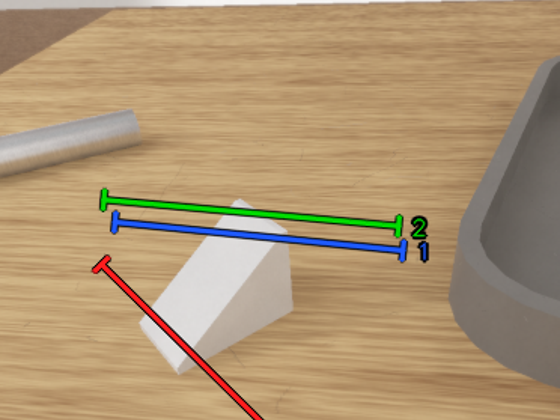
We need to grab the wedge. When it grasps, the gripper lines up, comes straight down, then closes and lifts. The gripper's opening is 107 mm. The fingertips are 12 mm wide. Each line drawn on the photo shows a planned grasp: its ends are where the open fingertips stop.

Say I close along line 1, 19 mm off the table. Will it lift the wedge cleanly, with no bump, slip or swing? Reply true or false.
false
